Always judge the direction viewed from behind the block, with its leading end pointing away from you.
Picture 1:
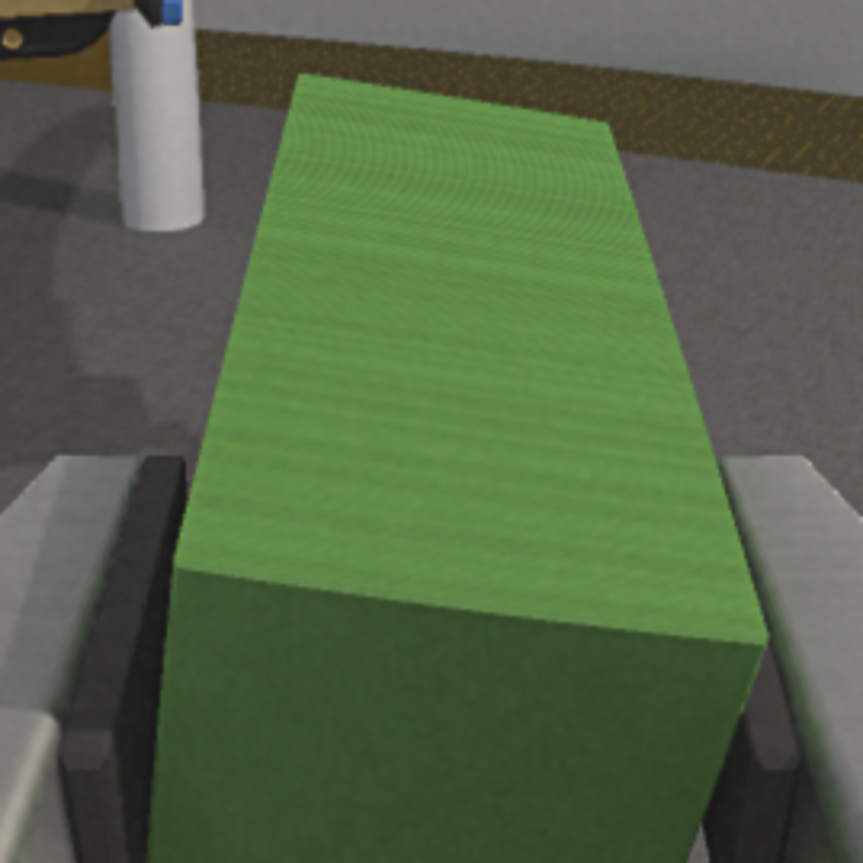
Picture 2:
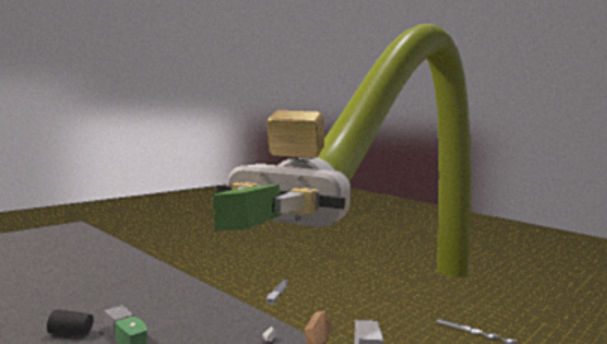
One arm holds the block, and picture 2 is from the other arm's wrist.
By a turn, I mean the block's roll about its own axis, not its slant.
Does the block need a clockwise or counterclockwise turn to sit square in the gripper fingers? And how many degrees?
10° counterclockwise
